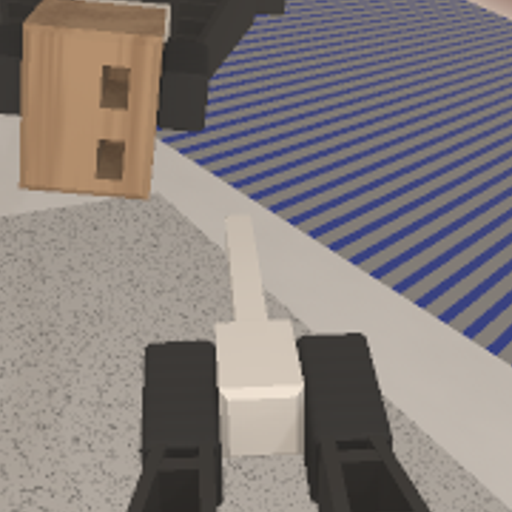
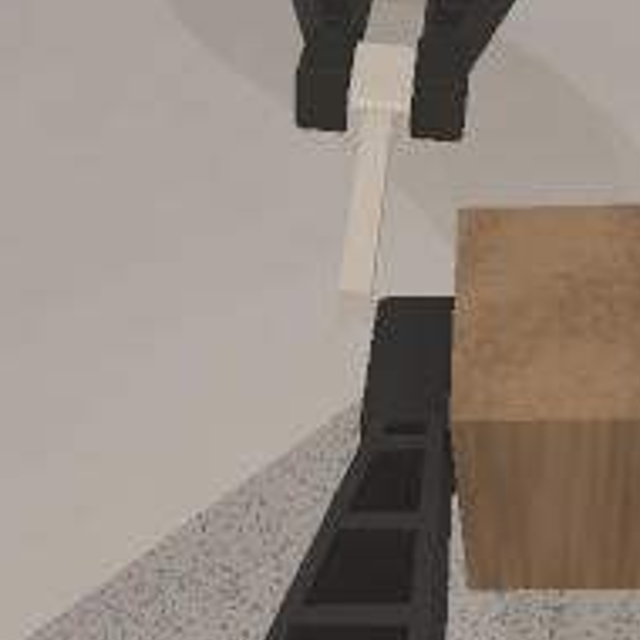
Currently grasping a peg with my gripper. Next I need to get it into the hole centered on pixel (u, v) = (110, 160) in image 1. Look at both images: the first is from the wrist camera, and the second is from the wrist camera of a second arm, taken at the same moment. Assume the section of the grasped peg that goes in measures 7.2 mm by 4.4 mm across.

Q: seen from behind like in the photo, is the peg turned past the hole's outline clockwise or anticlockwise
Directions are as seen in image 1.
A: anticlockwise
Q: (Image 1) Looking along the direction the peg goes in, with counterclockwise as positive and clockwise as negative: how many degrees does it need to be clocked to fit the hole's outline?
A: -8.6°
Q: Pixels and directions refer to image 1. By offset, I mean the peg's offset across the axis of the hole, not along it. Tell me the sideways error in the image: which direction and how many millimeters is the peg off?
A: Right, 23.3 mm
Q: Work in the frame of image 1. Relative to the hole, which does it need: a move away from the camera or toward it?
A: toward
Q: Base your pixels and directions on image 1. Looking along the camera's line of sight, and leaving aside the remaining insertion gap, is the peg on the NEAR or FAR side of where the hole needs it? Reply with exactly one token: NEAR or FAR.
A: FAR
